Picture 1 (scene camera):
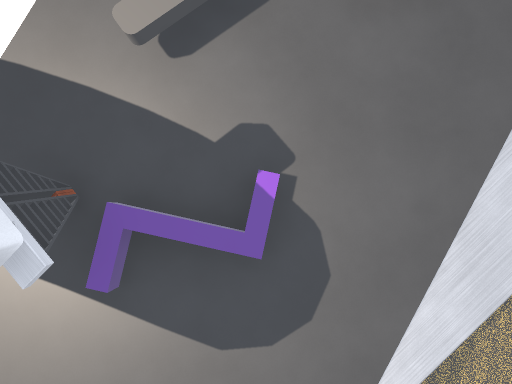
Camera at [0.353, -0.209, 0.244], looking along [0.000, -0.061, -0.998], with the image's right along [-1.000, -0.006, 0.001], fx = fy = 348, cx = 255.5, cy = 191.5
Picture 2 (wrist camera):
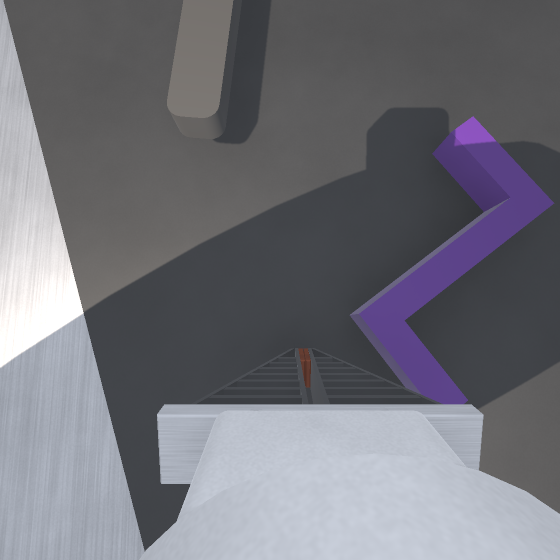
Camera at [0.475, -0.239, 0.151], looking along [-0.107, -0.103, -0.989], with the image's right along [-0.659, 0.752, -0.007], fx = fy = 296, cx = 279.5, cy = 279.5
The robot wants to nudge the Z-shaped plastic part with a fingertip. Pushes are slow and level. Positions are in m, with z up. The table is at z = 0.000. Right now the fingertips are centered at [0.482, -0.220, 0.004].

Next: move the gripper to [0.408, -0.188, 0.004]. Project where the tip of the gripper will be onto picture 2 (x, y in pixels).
[446, 289]

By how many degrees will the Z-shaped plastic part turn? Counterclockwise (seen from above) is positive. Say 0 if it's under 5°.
17
